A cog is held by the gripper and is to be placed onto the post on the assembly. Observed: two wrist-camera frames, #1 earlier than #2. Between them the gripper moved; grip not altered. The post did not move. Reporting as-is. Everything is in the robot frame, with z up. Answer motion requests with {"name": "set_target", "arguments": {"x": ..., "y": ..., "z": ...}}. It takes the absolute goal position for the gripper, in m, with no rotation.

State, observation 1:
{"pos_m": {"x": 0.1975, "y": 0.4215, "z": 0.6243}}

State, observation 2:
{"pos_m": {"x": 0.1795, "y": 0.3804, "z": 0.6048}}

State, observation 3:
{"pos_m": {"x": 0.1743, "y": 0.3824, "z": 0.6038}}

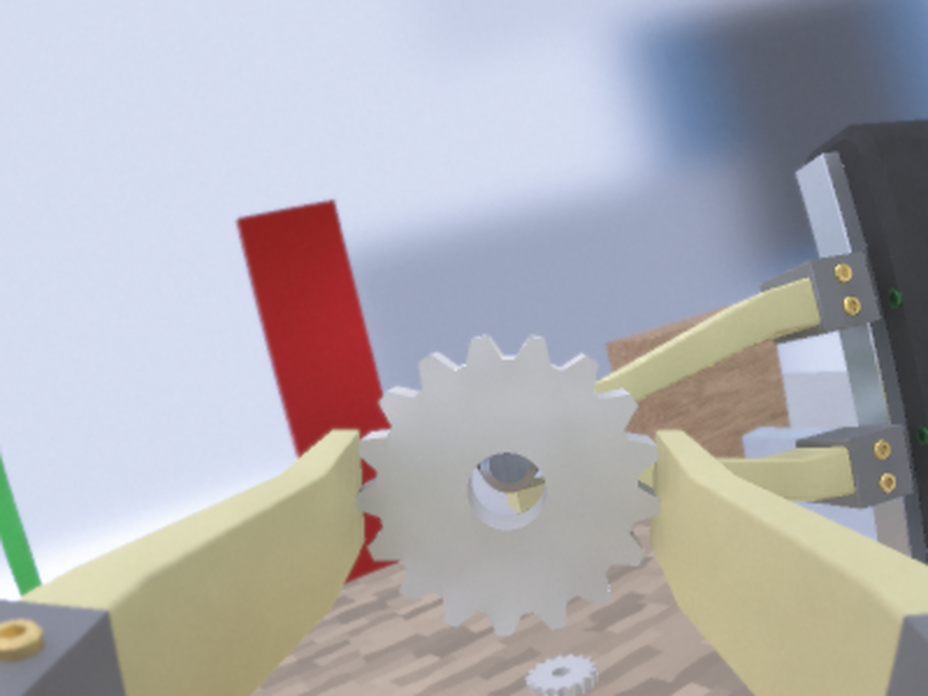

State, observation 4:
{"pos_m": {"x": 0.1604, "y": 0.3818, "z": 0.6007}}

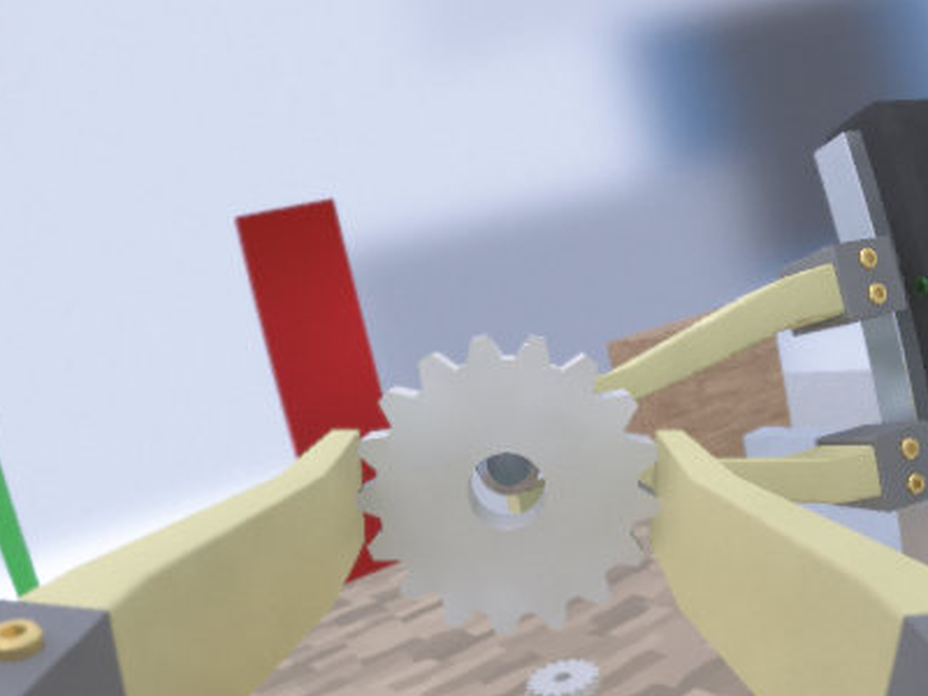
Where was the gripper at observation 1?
{"x": 0.1975, "y": 0.4215, "z": 0.6243}
